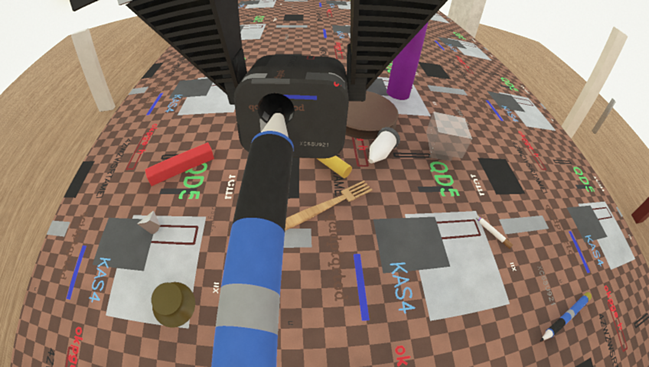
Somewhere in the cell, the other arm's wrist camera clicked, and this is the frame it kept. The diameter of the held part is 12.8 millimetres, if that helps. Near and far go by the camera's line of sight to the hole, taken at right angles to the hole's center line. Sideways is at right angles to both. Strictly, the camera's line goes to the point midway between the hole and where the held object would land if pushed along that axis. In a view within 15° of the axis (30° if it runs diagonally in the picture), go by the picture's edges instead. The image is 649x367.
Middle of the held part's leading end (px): (280, 109)
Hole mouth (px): (275, 110)
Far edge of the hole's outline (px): (270, 125)
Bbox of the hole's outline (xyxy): [257, 93, 294, 126]
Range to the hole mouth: 10.5 cm
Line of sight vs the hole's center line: 29°
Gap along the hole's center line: 2.2 mm
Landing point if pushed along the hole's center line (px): (281, 106)
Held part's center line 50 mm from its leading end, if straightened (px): (246, 219)

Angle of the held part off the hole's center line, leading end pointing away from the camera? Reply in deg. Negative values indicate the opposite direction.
-8

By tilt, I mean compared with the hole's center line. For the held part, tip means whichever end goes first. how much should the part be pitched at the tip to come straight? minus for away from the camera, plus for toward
-8°

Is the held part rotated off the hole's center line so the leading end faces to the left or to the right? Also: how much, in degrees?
Left, 4°

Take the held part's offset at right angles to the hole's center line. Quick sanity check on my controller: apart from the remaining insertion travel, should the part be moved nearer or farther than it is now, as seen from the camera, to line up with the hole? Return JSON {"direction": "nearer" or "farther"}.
{"direction": "farther"}

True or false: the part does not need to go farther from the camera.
False
